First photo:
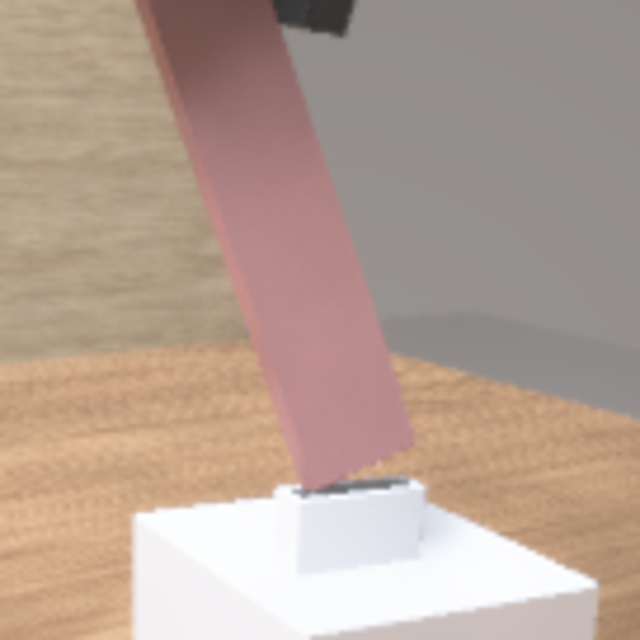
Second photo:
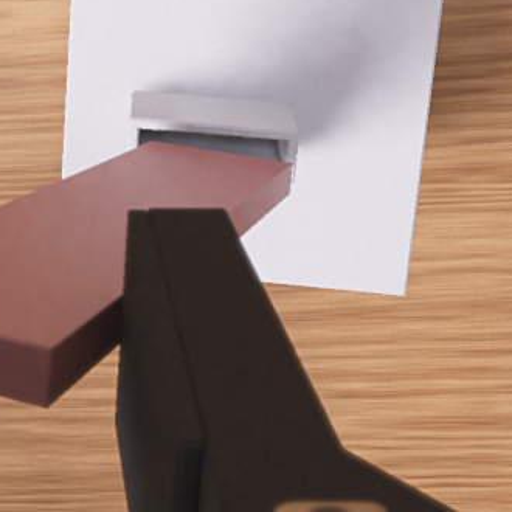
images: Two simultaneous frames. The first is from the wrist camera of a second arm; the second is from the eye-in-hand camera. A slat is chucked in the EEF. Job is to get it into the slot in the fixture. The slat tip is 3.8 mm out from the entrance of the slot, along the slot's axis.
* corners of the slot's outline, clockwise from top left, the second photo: (138, 128), (288, 141), (284, 175), (136, 162)
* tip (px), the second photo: (219, 166)

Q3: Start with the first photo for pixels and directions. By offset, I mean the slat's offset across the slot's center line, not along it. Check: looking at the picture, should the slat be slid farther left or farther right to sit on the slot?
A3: Farther left
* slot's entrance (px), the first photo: (351, 486)

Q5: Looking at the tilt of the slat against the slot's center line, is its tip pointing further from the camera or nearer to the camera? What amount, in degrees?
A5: nearer, 1 degree

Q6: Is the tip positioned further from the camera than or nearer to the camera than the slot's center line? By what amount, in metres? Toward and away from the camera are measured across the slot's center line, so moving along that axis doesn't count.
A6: nearer, 0.0001 m
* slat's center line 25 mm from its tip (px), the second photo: (174, 193)
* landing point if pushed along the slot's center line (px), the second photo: (218, 157)
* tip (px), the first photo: (360, 467)

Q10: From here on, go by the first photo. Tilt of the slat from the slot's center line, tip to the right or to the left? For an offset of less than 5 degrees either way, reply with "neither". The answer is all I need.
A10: right

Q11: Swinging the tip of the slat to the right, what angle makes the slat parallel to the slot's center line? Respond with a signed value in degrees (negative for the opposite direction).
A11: -21
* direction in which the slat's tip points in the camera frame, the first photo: [0.32, 0.91, 0.27]
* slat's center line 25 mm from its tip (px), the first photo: (316, 334)
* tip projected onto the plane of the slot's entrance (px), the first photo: (359, 487)
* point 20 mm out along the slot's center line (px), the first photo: (357, 377)
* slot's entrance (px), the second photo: (211, 151)
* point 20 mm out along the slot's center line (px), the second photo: (215, 204)
